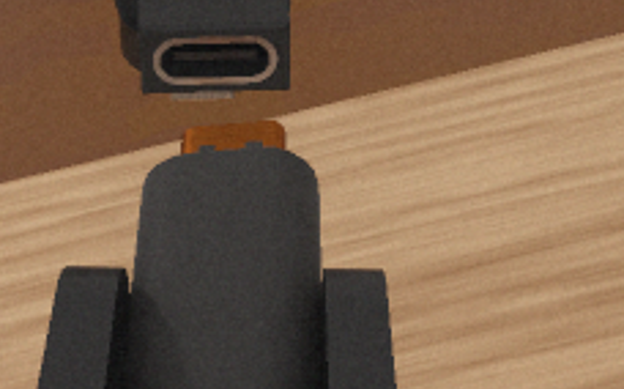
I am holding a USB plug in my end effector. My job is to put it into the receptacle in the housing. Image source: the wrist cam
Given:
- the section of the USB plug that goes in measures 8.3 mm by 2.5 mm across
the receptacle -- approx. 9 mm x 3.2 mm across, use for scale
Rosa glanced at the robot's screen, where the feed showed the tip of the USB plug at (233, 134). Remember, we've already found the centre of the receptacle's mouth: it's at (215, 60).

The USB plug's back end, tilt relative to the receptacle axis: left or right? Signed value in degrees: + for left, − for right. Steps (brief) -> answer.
Tip at (233, 134)
20 mm back along its center line: (225, 309)
If it were straight, that would be at (243, 288)
The difference has a component of 19.2 px left
At about 14.37 px/mm, that's 19.2 / 14.37 = 1.3 mm
Its back end leans asin(1.3 / 20) = 4° that way, so its tip points right
Answer: 4
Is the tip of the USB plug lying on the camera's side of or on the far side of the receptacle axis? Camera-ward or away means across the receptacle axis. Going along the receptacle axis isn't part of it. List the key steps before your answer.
Tip at (233, 134), receptacle at (215, 60)
Gap along the axis ≈ 5.8 mm
Pushed straight in, it lands at (230, 96)
Its miss has a component of 36.9 px away from the camera
Scale that way ≈ 10.57 px/mm
Offset = 36.9 / 10.57 = 3.5 mm
Answer: far side
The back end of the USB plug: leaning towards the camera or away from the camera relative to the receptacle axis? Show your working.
Tip at (233, 134)
20 mm back along its center line: (225, 309)
If it were straight, that would be at (243, 288)
The difference has a component of 20.8 px away from the camera
At about 11.3 px/mm, that's 20.8 / 11.3 = 1.8 mm
Its back end leans asin(1.8 / 20) = 5° that way, so its tip points towards the camera
Answer: away
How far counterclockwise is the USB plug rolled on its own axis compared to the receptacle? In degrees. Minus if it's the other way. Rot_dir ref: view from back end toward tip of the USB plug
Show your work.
Across its tip, its midline runs from (182, 138) to (284, 129)
Matched to the receptacle, that would run from (182, 133) to (284, 134)
So it's rolled about 7° counterclockwise
Answer: 7
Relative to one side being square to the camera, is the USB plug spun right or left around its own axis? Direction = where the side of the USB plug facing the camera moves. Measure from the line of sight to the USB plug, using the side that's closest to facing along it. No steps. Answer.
left
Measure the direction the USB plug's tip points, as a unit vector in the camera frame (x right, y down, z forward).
[0.03, -0.65, 0.76]
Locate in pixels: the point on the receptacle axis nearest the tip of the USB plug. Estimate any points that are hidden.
(217, 97)
